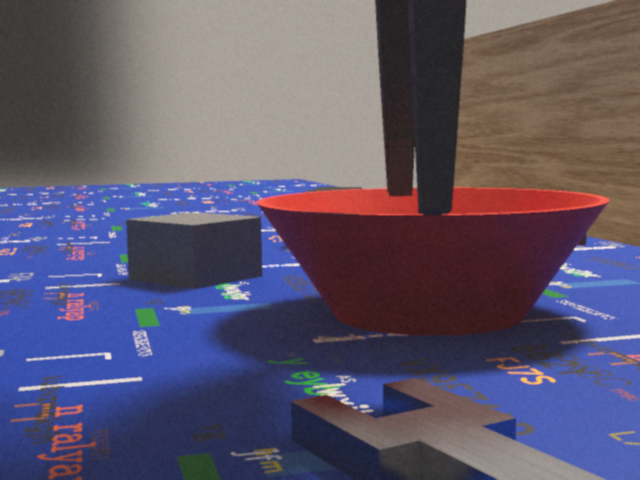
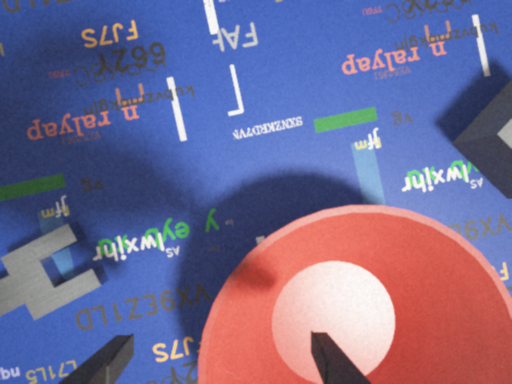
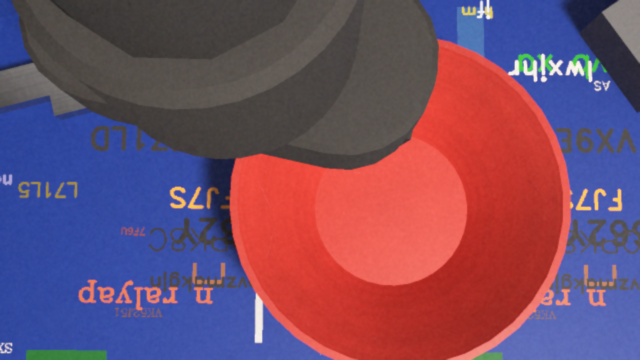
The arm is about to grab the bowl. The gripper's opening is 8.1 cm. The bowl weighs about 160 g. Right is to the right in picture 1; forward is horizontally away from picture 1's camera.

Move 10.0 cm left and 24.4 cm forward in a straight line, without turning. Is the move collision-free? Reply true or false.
true
